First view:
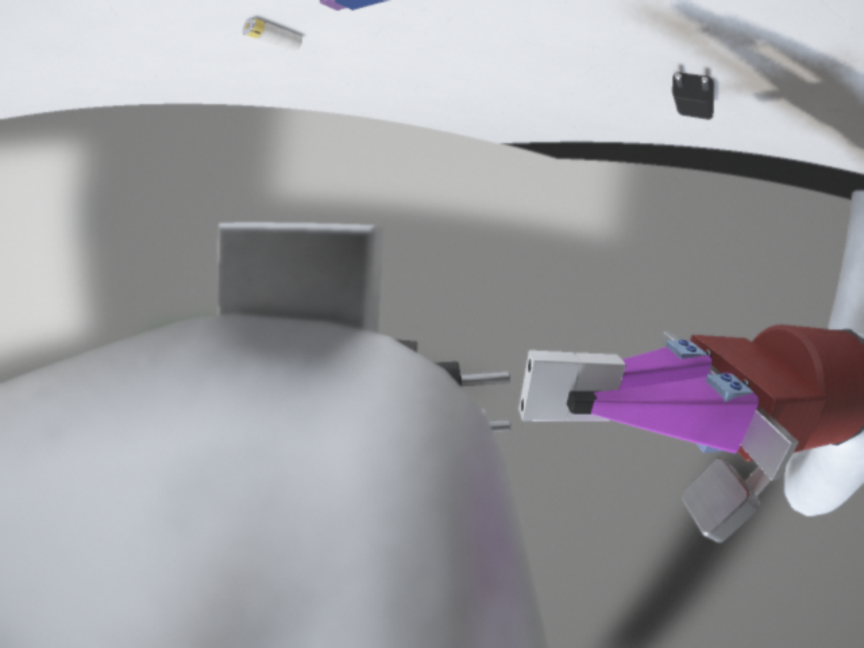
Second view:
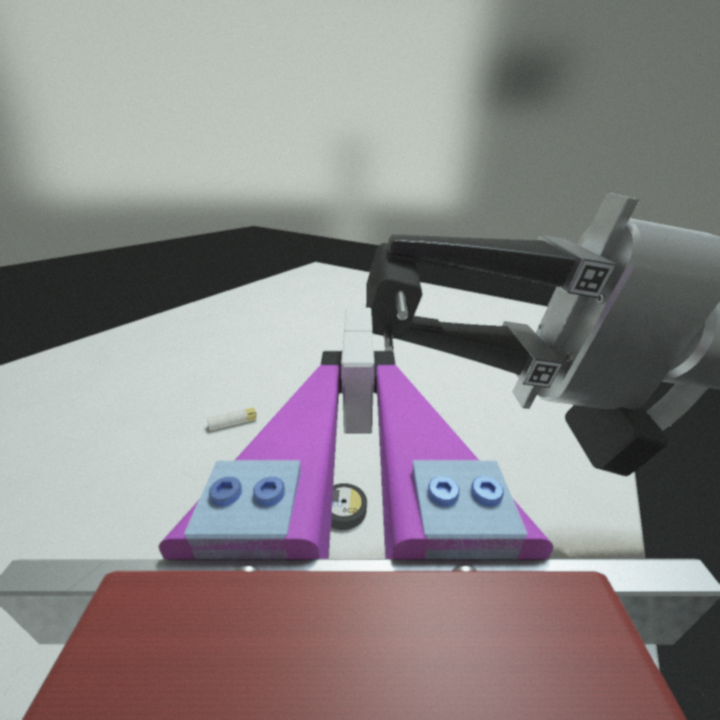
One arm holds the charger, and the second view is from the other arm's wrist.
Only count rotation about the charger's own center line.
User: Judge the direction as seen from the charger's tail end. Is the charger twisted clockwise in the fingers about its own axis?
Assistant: No
